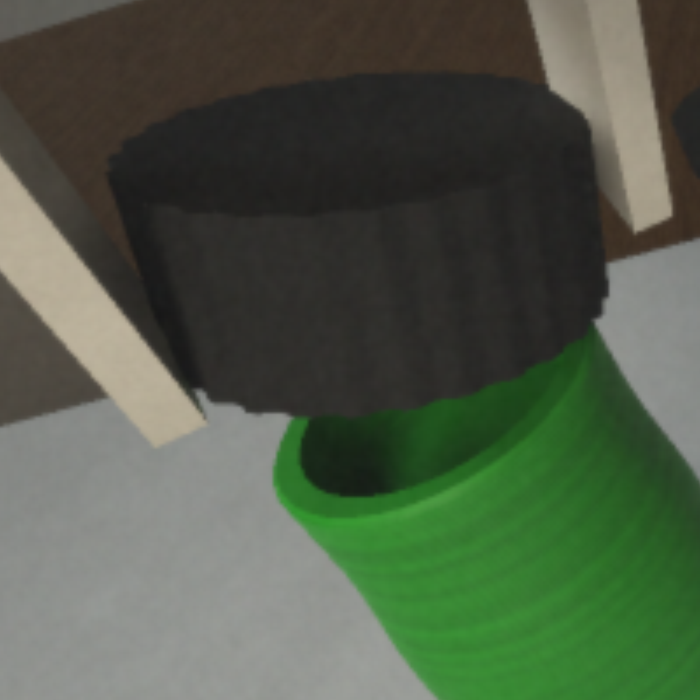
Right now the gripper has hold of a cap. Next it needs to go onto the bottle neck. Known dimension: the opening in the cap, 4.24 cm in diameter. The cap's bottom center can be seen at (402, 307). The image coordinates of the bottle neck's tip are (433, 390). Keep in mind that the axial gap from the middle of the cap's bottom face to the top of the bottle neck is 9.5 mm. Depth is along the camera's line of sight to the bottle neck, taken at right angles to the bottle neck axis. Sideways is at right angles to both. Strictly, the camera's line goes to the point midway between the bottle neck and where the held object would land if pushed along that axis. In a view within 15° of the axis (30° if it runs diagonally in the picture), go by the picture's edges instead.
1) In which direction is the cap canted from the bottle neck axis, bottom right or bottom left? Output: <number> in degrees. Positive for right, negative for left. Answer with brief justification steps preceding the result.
Bottom at (402, 307)
20 mm back along its center line: (367, 146)
If it were straight, that would be at (303, 167)
The difference has a component of 64.6 px right
At about 9.77 px/mm, that's 64.6 / 9.77 = 6.6 mm
Its rear end leans asin(6.6 / 20) = 19° that way, so its bottom points left
Final answer: -19
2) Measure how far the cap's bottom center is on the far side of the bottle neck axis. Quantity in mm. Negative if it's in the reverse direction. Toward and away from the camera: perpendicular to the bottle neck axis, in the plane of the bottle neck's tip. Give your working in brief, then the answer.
Bottom at (402, 307), bottle neck at (433, 390)
Gap along the axis ≈ 9.5 mm
Pushed straight on, it lands at (443, 366)
Its miss has a component of 15.5 px away from the camera
Scale that way ≈ 4.22 px/mm
Offset = 15.5 / 4.22 = 3.7 mm
Final answer: 3.7
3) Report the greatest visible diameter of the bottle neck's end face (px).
347
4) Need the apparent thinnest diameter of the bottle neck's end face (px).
169
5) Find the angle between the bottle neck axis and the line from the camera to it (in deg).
59
